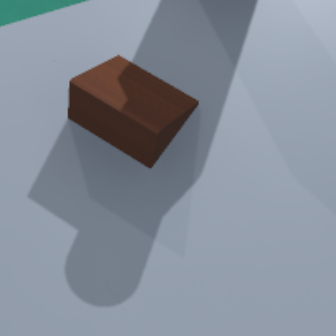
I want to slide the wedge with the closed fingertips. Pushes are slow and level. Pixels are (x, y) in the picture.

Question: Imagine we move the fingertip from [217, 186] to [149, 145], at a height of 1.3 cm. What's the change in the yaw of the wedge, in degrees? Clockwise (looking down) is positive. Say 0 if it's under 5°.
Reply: 6
